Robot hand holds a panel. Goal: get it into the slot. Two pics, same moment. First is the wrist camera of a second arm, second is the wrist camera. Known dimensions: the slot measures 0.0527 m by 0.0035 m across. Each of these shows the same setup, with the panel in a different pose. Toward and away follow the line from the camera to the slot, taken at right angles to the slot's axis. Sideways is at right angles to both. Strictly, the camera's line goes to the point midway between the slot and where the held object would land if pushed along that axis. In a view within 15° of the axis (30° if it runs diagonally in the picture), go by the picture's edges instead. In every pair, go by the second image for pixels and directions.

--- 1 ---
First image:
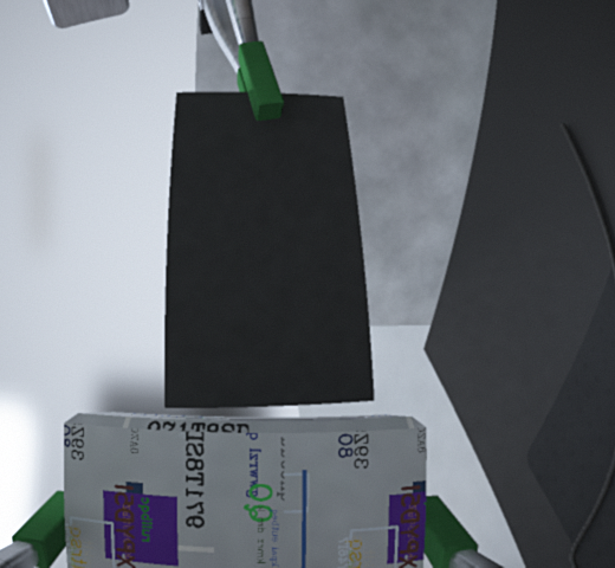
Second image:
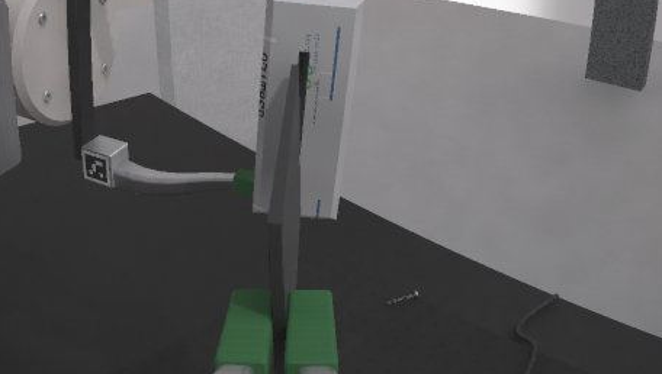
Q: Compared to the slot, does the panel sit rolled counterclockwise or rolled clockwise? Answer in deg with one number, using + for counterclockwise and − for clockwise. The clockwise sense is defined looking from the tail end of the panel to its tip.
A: 6
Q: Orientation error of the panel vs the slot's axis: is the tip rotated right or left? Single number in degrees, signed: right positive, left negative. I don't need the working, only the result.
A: 0
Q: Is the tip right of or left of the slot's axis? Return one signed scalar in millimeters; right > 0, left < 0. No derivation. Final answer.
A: -0.1
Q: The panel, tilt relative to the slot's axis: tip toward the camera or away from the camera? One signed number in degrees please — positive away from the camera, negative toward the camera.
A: 2
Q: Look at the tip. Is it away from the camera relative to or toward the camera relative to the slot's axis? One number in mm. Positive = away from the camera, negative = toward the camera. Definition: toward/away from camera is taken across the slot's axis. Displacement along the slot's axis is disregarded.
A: 3.0
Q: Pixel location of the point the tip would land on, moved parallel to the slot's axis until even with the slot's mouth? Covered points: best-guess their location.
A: (296, 135)

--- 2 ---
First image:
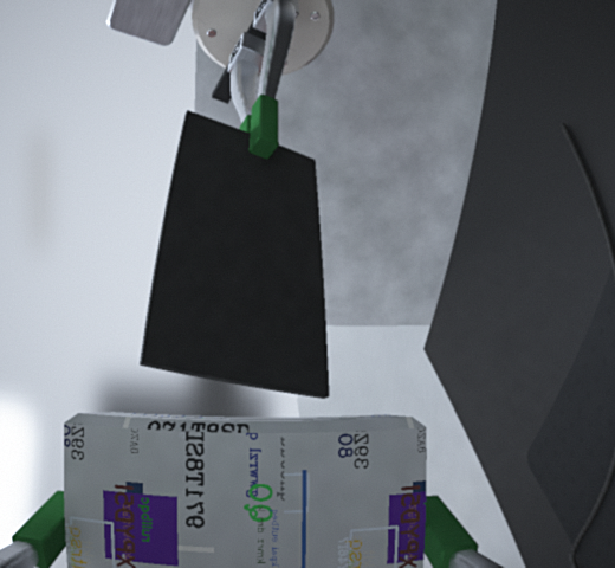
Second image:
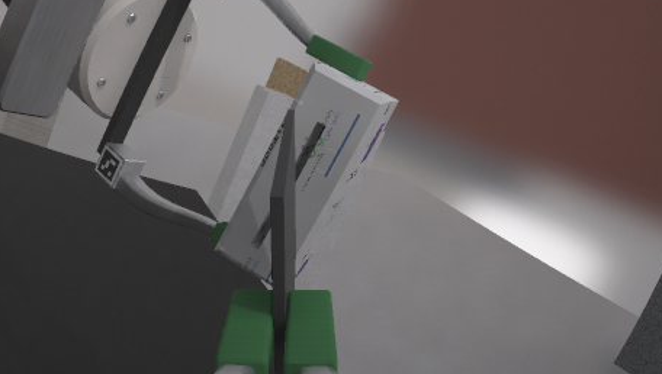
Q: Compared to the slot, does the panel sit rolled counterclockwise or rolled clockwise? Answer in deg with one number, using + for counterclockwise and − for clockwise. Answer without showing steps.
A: 28
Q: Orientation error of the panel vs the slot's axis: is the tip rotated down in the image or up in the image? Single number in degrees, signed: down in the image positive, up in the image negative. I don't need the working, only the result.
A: -14
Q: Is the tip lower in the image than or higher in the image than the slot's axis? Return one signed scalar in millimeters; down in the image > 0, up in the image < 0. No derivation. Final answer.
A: -0.3
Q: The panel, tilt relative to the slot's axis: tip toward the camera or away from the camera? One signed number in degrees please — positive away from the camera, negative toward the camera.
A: 8
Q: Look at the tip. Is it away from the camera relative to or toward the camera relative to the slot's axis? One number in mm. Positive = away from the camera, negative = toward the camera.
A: -5.0
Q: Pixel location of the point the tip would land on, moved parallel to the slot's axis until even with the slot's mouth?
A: (298, 180)

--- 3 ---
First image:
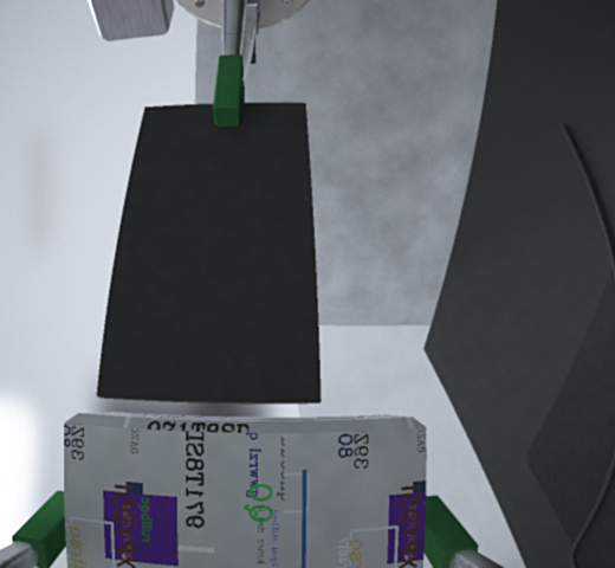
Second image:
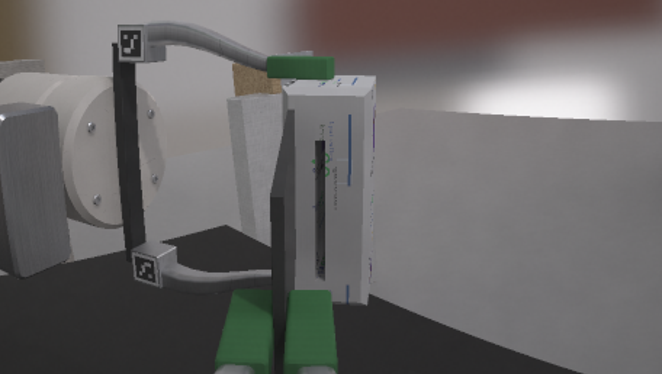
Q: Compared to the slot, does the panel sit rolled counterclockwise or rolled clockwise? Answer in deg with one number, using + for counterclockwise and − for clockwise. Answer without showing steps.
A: 0
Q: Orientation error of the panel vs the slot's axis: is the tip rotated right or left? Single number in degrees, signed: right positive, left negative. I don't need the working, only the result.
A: -8
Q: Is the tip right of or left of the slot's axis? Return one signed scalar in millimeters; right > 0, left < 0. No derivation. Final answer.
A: -13.2
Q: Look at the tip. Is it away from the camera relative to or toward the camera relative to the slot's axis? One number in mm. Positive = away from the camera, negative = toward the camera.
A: -6.8
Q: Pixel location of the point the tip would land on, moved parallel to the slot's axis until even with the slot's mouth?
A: (293, 180)

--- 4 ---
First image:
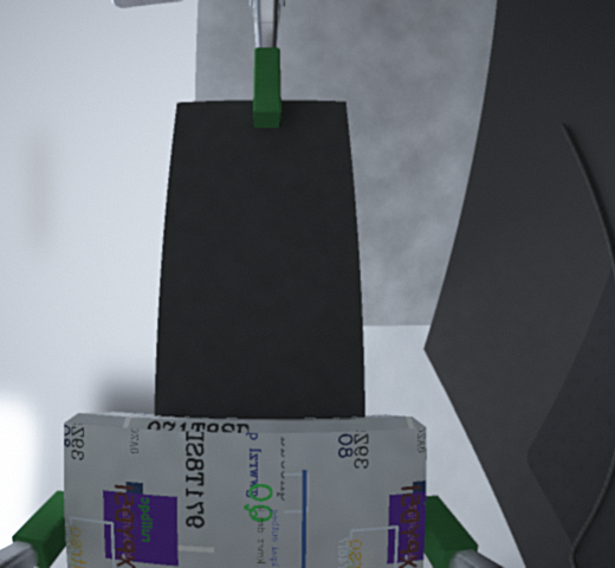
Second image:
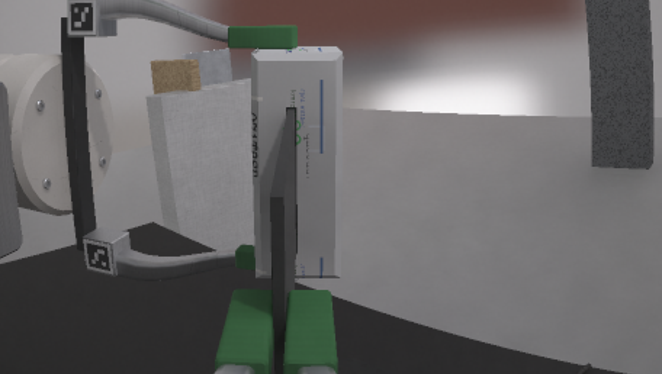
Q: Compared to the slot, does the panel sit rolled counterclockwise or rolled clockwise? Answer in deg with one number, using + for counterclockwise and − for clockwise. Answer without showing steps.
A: 0
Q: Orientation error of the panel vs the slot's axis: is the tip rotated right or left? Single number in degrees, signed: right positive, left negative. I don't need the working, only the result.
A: 0
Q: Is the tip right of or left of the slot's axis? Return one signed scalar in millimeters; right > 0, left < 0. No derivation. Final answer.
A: 0.0
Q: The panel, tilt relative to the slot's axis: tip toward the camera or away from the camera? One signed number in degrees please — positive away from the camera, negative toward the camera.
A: 0
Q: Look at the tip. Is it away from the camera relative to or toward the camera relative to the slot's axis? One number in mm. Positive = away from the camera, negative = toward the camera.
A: 0.1
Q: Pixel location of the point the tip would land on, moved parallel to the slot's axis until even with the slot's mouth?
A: (291, 184)
